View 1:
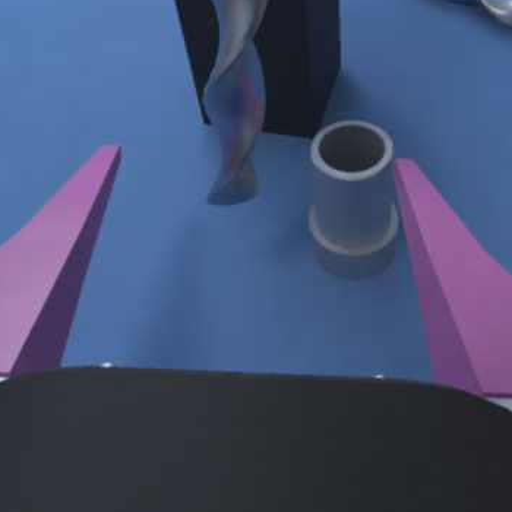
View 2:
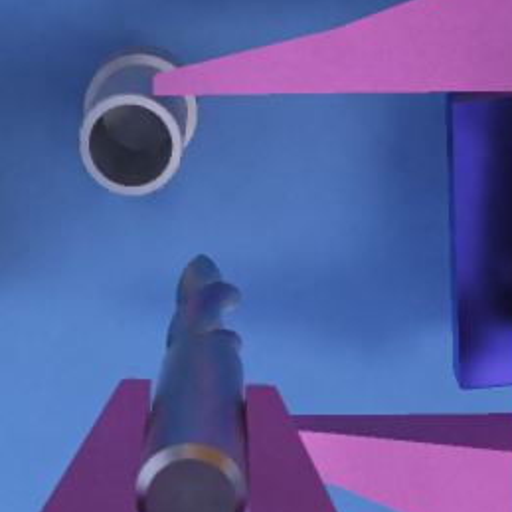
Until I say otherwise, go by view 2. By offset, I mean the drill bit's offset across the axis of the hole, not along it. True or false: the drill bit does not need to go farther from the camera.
True

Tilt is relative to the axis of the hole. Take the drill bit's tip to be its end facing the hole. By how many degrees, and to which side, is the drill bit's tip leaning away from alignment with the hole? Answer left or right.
2 degrees, right

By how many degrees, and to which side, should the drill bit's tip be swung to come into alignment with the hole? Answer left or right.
2 degrees, left

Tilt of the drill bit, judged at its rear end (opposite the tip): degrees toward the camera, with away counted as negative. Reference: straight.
9°

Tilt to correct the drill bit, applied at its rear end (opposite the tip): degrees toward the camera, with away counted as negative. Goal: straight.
-9°

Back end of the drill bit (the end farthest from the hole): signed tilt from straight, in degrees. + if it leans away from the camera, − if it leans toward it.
-9°

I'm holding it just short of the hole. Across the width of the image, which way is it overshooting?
To the right.
